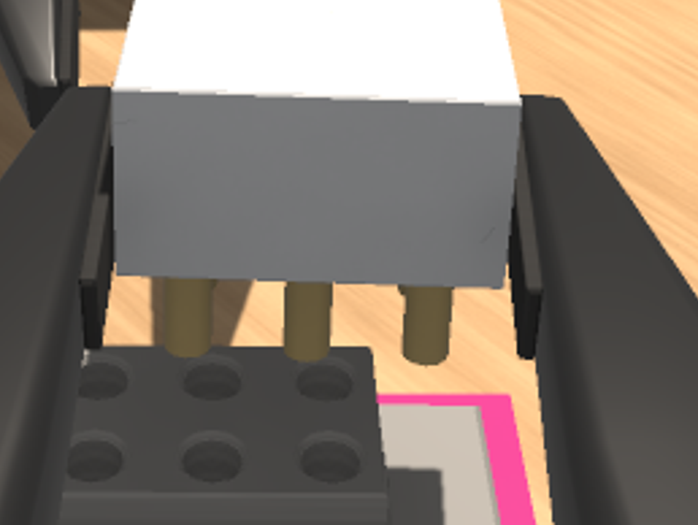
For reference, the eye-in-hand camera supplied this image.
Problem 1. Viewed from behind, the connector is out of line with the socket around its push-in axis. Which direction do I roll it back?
Counterclockwise
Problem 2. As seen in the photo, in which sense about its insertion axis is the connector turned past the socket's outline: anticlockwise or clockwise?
clockwise
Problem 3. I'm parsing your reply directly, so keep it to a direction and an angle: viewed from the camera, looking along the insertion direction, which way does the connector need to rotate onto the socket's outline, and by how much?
counterclockwise 3°
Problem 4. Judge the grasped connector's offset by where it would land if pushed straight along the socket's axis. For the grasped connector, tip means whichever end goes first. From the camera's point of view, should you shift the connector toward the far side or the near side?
The near side
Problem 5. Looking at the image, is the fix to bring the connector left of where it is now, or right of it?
The fix is to bring it left.
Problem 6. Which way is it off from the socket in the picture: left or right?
Right
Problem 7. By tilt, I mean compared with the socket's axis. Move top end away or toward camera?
toward
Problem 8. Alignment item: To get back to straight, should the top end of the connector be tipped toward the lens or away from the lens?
The top end should be tipped 6° toward the lens.
